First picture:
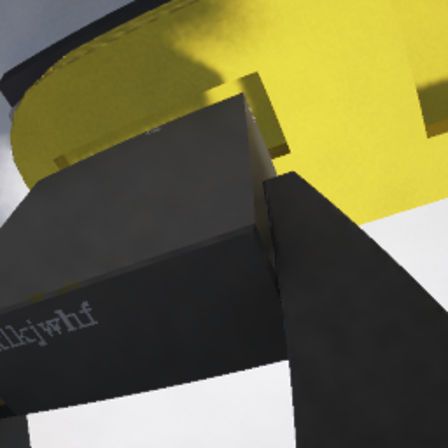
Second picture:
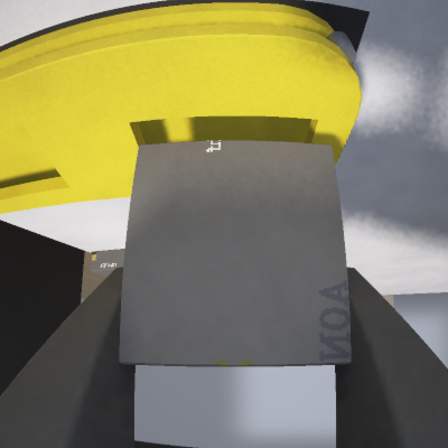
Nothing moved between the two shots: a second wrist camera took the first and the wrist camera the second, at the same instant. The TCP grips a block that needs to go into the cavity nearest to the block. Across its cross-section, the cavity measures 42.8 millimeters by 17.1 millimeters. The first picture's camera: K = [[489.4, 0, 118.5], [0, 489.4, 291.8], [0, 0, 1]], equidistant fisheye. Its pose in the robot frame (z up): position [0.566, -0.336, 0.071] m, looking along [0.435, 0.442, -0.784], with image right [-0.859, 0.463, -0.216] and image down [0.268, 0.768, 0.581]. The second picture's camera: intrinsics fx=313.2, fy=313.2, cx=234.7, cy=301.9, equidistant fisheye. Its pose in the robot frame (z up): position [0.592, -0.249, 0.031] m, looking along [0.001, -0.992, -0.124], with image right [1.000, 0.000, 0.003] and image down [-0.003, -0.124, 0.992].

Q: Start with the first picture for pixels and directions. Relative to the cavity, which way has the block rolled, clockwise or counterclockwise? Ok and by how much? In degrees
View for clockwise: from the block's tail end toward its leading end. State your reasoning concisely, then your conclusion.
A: Across its leading end, its midline runs from (59, 212) to (261, 133)
Matched to the cavity, that would run from (59, 212) to (261, 133)
So it's rolled about 0°
Answer: 0 deg
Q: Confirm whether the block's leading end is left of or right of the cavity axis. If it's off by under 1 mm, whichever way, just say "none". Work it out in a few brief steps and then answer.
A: Leading end at (152, 174), cavity at (169, 153)
Gap along the axis ≈ 6.2 mm
Pushed straight in, it lands at (156, 159)
Its miss has a component of 11.3 px left
Scale that way ≈ 5.29 px/mm
Offset = 11.3 / 5.29 = 2.1 mm
Answer: left
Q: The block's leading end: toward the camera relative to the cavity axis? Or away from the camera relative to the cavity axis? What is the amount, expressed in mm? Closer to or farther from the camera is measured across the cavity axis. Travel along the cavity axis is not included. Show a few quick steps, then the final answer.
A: The first picture: leading end at (152, 174), cavity at (169, 153)
The second picture: leading end at (235, 159), cavity at (223, 140)
Let g be the gap along the axis, d the offset away from the first picture's camera, and s the offset to the right in the first picture
s ≈ -2.1 mm
In the first picture it looks 4.2 mm out along the axis: 0.44 g + 0.9 d + 0.02 s = 4.2
In the second picture it looks 4.4 mm out along the axis: 0.73 g - 0.56 d - 0.39 s = 4.4
Solving: g = 6.2 mm, d = 1.7 mm
Answer: away, 1.7 mm
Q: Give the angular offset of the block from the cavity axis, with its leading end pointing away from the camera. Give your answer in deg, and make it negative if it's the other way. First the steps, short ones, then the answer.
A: Leading end at (152, 174)
30 mm back along its center line: (119, 267)
If it were straight, that would be at (127, 282)
The difference has a component of 12.2 px toward the camera
At about 5.84 px/mm, that's 12.2 / 5.84 = 2.1 mm
Its tail end leans asin(2.1 / 30) = 4° that way, so its leading end points away from the camera
Answer: 4
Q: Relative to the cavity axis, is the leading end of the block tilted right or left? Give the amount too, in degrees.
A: right, 3 deg
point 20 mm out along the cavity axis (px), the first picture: (158, 209)
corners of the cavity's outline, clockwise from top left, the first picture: (52, 159), (257, 70), (291, 153), (96, 224)
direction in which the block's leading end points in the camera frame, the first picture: [0.20, -0.60, 0.77]
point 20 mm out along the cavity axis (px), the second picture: (222, 210)
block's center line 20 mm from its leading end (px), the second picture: (235, 239)
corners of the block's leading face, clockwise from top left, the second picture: (139, 144), (331, 144), (315, 179), (155, 179)
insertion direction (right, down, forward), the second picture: [0.00, -0.97, 0.23]
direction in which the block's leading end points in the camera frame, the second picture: [0.00, -0.99, 0.15]
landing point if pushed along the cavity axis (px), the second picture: (235, 140)
